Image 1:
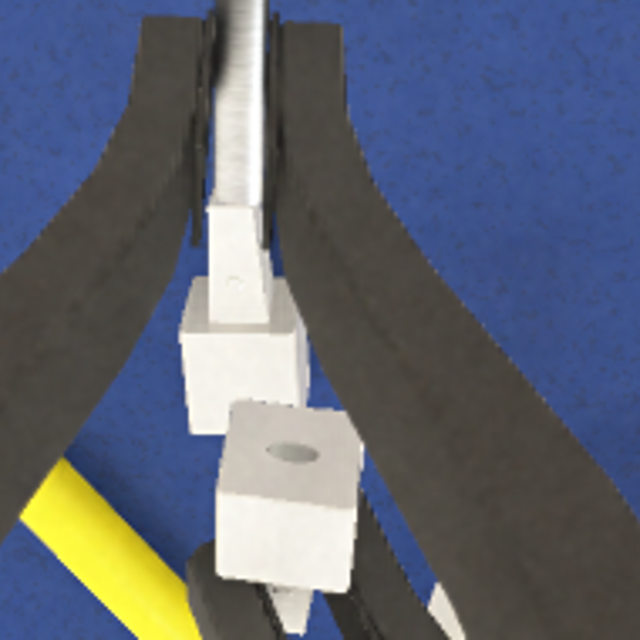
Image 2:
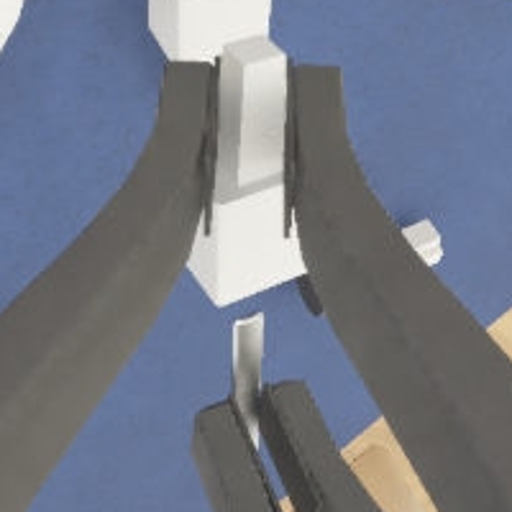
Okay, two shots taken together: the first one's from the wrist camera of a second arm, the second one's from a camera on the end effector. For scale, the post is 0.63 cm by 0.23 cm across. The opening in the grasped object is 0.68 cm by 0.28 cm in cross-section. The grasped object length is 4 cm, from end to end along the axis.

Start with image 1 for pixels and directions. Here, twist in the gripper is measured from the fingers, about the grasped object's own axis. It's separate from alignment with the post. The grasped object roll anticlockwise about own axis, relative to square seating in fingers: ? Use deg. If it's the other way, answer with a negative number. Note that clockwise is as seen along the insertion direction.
31
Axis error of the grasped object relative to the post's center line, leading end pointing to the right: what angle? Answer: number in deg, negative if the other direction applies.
0
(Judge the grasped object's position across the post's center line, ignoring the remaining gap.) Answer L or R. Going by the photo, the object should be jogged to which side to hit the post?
L
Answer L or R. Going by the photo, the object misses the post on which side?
R
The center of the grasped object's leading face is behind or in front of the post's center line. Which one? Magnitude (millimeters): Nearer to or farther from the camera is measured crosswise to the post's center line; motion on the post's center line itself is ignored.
In front, 15.9 mm
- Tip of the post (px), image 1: (238, 200)
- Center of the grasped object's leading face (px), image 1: (292, 452)
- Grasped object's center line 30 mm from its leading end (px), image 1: (285, 573)
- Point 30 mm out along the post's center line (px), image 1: (235, 345)
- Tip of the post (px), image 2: (248, 315)
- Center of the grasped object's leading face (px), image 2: (246, 261)
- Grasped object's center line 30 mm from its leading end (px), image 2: (251, 105)
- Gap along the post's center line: 29.5 mm
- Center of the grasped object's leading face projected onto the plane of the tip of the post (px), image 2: (242, 393)
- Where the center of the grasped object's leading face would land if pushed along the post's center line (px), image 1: (301, 309)
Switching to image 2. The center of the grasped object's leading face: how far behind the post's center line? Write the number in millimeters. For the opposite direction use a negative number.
-17.9
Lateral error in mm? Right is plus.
-0.7 mm
